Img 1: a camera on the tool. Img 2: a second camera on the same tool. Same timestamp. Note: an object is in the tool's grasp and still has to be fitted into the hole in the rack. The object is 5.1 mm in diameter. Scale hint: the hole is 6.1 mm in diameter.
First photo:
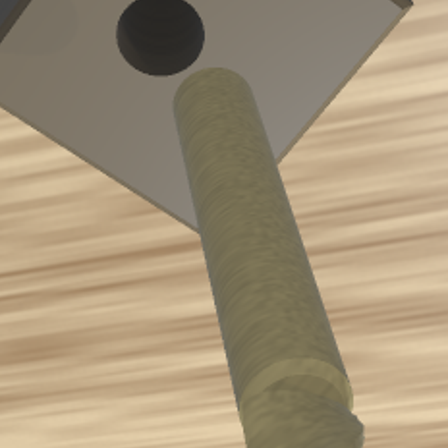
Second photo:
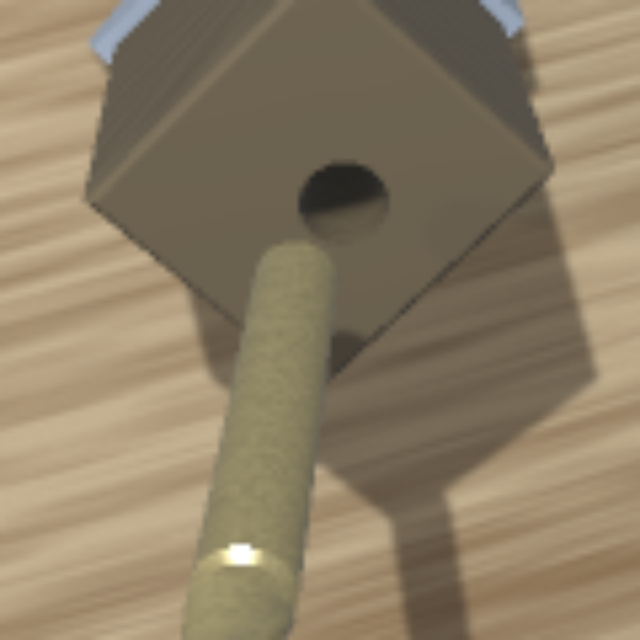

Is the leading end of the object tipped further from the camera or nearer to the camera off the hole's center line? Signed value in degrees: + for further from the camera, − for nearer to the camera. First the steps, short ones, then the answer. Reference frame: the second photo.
If it were straight, the object would be seen about 27° from end-on
It's seen about 27° from end-on
Its tail end leans 27 - 27 = 0°
Final answer: 0
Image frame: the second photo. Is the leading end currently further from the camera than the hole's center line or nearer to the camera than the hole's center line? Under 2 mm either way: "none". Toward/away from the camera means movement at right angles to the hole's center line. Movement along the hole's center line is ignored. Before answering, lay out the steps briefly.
The second photo: leading end at (297, 275), hole at (344, 203)
The first photo: leading end at (212, 102), hole at (160, 35)
Let g be the gap along the axis, d the offset away from the second photo's camera, and s the offset to the right in the second photo
s ≈ -3.3 mm
In the second photo it looks 4.1 mm out along the axis: 0.42 g + 0.91 d + 0.03 s = 4.1
In the first photo it looks 4.0 mm out along the axis: 0.37 g - 0.91 d + 0.21 s = 4.0
Solving: g = 11.3 mm, d = -0.6 mm
Final answer: none
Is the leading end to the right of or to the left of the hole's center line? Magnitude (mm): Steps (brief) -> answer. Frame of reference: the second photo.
Leading end at (297, 275), hole at (344, 203)
Gap along the axis ≈ 11.3 mm
Pushed straight in, it lands at (294, 199)
Its miss has a component of 49.5 px to the left
Scale that way ≈ 14.87 px/mm
Offset = 49.5 / 14.87 = 3.3 mm
Final answer: 3.3 mm left
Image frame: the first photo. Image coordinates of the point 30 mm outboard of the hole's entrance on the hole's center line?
(155, 249)
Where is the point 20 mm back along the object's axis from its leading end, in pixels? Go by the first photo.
(256, 259)
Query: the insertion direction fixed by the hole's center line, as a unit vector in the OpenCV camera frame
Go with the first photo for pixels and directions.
[-0.05, -0.50, 0.87]
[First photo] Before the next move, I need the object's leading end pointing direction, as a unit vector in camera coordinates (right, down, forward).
[-0.14, -0.49, 0.86]
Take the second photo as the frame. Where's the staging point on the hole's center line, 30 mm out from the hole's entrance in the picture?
(366, 440)
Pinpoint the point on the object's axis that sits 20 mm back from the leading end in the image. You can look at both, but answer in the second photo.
(269, 445)
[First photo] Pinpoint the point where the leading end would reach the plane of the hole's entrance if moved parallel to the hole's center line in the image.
(209, 34)
